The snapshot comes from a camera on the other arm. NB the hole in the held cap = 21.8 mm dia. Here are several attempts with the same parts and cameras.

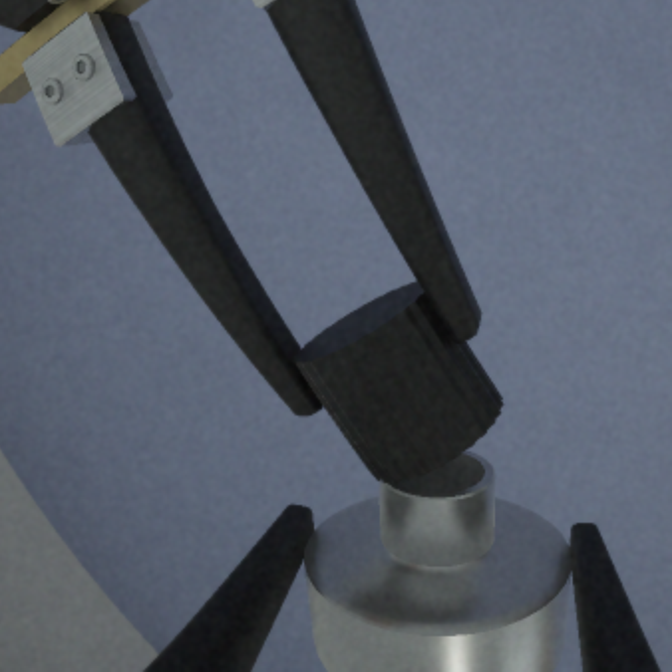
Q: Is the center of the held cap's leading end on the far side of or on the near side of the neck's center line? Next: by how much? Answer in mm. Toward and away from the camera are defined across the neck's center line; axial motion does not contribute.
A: far side, 0.3 mm
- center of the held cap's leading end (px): x=436, y=435
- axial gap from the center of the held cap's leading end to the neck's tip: 7.0 mm

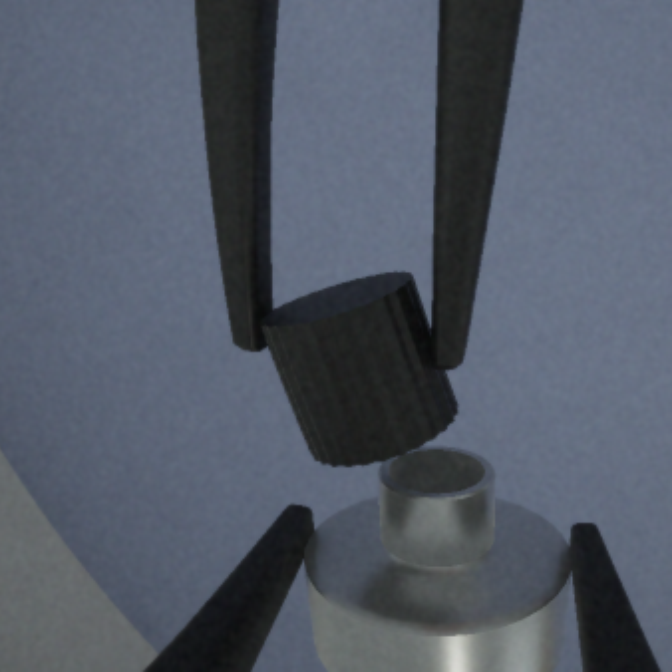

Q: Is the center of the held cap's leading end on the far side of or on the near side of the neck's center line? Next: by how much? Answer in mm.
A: near side, 1.2 mm
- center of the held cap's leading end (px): x=384, y=428
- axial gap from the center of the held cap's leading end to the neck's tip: 8.9 mm

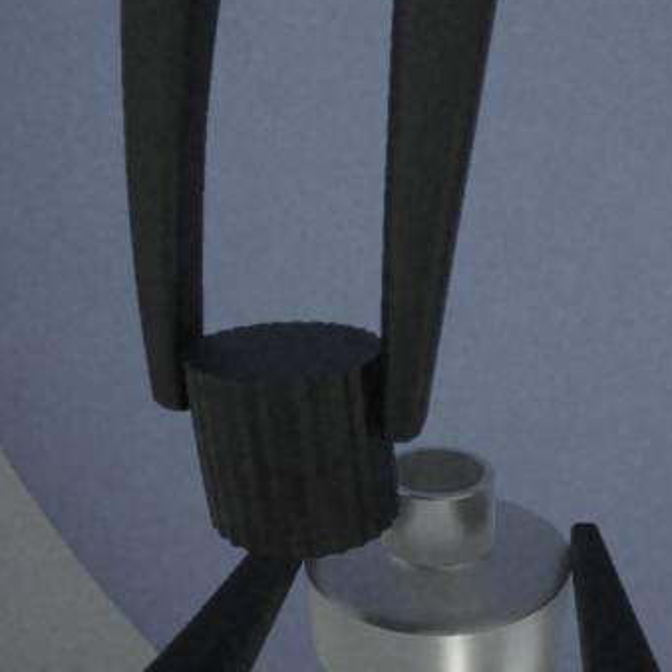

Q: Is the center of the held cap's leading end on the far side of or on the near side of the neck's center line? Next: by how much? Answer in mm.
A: near side, 24.4 mm
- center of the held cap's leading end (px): x=304, y=507
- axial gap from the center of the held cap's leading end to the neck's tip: 7.1 mm

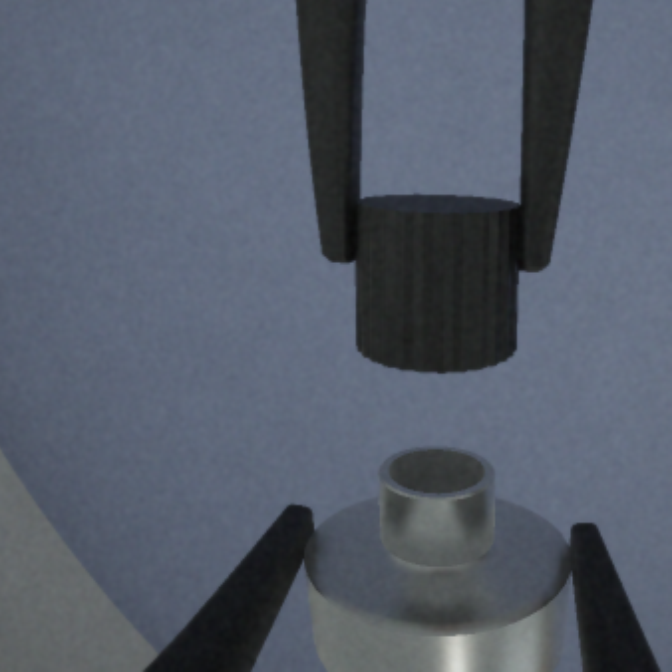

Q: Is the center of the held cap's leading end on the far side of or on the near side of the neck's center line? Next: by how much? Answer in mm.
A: 0.0 mm
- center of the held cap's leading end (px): x=436, y=346
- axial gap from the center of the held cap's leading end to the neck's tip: 23.9 mm

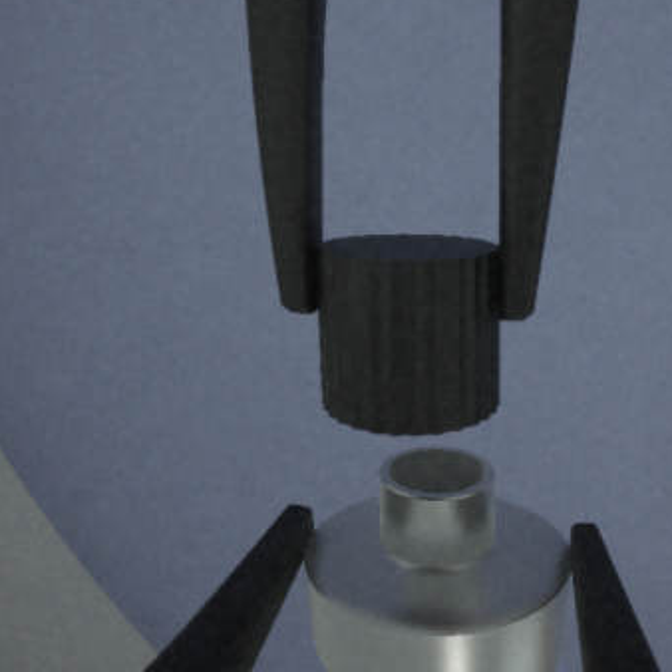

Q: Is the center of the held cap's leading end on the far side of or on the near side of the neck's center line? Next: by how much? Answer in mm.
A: near side, 12.5 mm
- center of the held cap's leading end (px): x=410, y=401
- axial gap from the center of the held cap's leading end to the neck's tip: 18.9 mm

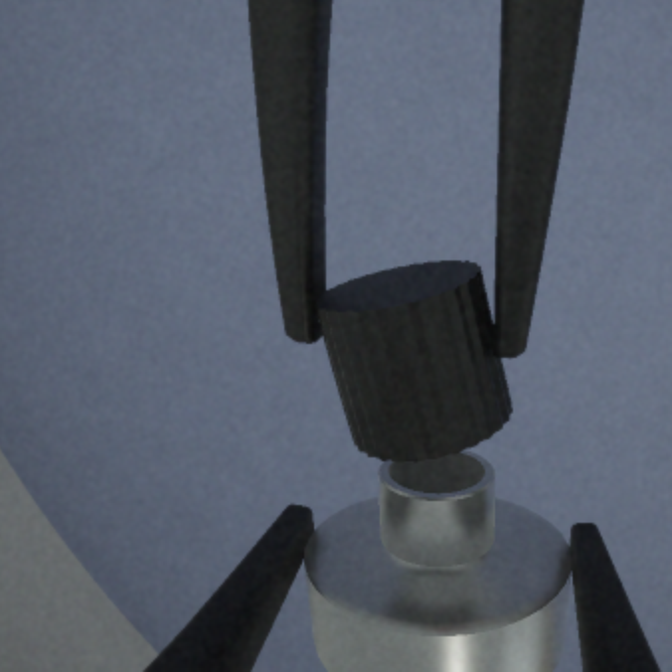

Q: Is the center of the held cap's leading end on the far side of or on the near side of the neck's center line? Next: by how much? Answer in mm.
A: near side, 5.4 mm
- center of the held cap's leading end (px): x=432, y=422
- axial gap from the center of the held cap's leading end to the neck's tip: 12.2 mm
